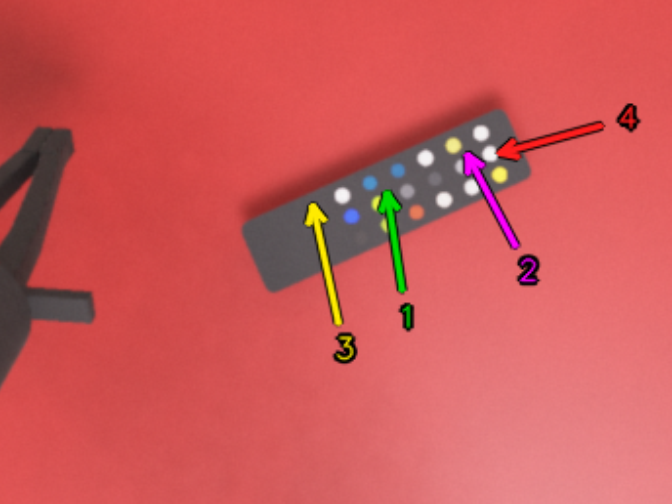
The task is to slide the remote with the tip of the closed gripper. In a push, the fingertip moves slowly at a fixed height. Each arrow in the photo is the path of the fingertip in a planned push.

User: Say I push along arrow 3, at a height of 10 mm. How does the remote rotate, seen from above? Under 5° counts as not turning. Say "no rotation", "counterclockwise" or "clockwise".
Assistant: clockwise
